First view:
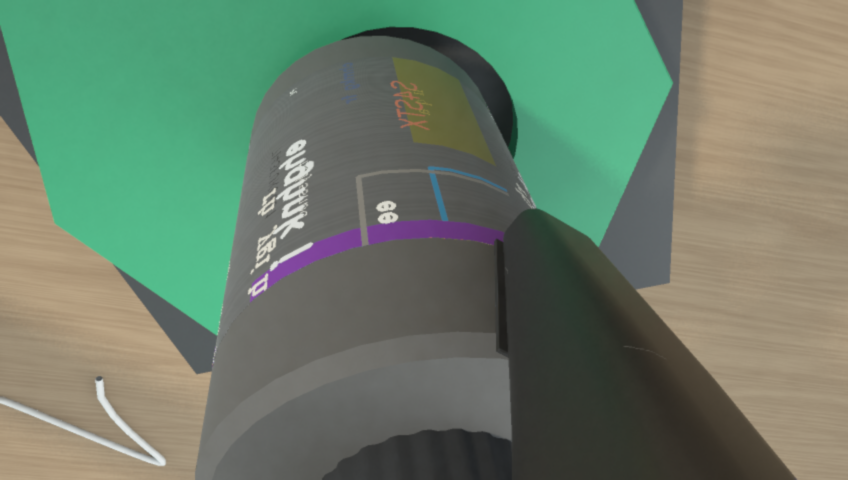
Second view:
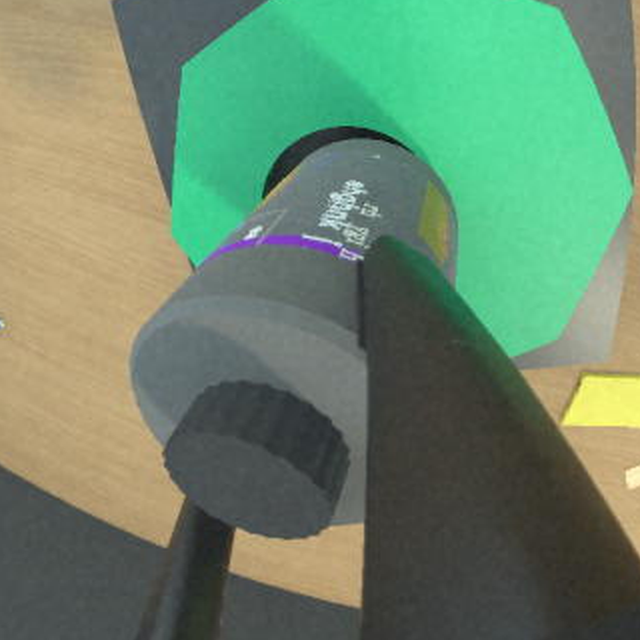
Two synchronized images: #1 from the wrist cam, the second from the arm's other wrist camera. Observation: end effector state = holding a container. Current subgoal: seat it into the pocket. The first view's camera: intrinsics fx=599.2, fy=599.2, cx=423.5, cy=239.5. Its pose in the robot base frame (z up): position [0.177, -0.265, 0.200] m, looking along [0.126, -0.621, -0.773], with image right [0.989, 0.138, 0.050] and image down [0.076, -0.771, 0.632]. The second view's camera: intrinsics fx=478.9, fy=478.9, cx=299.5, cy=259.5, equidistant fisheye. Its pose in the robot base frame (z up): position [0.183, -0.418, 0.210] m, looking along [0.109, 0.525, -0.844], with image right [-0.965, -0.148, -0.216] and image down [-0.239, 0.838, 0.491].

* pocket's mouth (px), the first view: (399, 144)
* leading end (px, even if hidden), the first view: (374, 150)
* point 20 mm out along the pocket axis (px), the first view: (401, 186)
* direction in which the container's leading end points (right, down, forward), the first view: [-0.14, -0.63, 0.77]
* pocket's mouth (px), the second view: (349, 215)
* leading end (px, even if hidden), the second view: (366, 226)
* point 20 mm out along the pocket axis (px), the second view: (341, 241)
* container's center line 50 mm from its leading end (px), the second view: (329, 309)
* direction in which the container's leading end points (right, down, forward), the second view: [0.30, -0.48, 0.82]
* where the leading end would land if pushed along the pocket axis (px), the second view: (368, 220)
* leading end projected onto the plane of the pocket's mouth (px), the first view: (374, 141)
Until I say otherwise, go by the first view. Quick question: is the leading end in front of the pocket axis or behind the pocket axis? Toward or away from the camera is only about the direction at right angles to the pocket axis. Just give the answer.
in front
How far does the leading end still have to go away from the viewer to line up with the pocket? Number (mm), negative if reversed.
1
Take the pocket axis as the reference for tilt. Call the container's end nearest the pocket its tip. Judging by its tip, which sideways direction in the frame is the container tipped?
Left
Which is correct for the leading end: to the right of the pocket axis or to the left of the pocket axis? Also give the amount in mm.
left, 7 mm
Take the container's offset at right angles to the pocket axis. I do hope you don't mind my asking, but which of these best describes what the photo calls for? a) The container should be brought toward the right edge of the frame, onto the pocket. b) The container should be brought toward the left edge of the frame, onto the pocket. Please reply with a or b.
a
